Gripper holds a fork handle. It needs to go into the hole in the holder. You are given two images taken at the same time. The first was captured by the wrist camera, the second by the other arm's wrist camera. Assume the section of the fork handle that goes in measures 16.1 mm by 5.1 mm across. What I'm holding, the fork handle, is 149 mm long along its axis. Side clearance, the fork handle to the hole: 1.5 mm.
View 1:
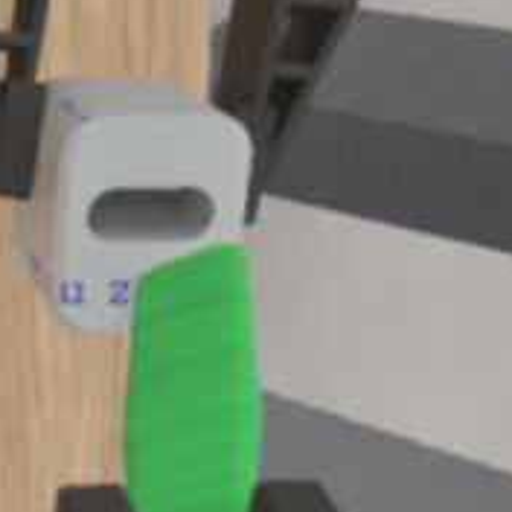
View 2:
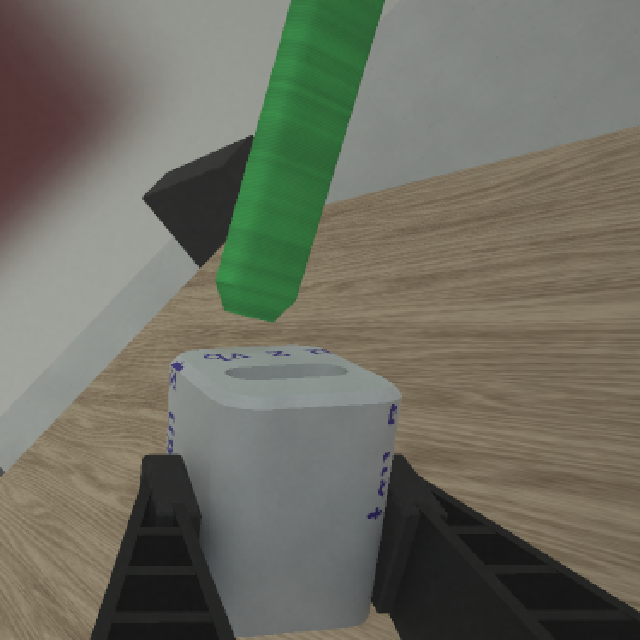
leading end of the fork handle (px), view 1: (190, 263)
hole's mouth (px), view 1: (150, 214)
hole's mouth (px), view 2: (286, 371)
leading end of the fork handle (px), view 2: (248, 317)
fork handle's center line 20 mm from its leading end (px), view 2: (286, 183)
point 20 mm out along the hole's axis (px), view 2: (299, 235)
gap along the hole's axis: 8 mm
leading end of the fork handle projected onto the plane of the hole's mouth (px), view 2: (245, 364)
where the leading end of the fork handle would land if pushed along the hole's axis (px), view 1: (176, 250)
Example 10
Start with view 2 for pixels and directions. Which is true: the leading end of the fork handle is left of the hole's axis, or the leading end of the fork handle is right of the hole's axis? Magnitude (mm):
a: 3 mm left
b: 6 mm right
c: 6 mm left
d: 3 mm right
c
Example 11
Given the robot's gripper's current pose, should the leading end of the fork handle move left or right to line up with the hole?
right
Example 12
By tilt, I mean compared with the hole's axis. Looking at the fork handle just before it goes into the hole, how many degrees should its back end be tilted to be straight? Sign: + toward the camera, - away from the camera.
+10°
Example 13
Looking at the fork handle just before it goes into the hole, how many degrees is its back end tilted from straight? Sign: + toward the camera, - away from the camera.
-10°
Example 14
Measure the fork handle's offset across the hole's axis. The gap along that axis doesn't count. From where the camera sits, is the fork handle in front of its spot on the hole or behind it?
behind
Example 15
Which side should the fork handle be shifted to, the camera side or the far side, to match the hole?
The camera side, 3 mm.
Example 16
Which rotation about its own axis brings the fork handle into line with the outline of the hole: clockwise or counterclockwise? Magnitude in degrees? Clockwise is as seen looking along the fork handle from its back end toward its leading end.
25 deg clockwise
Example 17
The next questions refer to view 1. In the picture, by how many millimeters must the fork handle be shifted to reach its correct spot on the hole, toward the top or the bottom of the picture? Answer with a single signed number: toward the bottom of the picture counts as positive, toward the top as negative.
-5 mm
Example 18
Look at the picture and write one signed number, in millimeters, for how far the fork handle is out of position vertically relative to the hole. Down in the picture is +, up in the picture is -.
+5 mm
